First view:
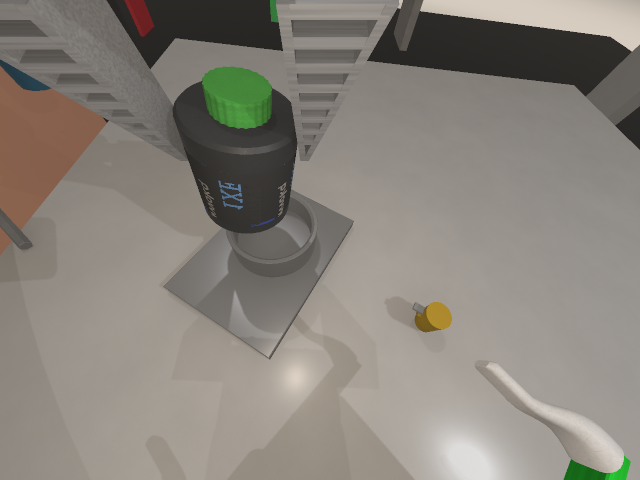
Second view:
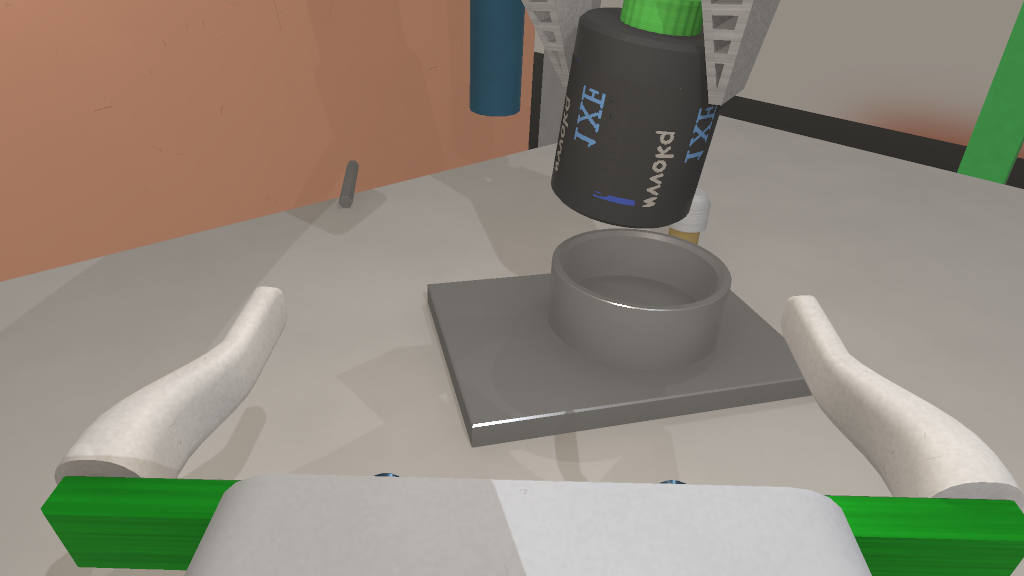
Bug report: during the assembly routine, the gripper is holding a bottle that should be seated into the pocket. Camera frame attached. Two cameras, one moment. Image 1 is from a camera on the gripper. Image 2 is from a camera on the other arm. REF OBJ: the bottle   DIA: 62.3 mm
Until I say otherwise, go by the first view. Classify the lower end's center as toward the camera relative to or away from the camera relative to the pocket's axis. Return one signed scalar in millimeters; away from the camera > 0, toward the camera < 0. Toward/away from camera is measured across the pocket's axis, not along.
+5
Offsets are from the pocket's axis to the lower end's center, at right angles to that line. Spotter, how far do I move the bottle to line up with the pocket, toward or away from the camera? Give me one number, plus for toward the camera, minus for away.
+5 mm
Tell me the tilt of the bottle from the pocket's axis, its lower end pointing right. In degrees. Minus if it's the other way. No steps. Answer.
-6
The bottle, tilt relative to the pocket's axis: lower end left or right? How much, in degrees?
6° left
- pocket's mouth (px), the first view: (272, 222)
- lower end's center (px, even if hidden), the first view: (248, 200)
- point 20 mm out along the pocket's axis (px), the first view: (270, 208)
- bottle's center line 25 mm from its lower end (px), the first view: (246, 177)
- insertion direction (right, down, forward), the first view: [-0.09, 0.51, 0.86]
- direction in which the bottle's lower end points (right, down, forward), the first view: [-0.20, 0.50, 0.84]
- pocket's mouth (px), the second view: (640, 264)
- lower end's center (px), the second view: (619, 196)
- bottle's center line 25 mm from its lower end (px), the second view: (631, 143)
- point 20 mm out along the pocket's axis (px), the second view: (646, 223)
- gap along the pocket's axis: 27 mm
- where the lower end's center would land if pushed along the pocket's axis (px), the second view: (611, 251)
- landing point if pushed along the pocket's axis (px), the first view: (253, 220)
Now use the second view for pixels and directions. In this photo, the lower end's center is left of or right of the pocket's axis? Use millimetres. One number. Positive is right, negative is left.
-14
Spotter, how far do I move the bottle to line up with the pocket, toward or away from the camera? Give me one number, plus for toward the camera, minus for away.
+9 mm
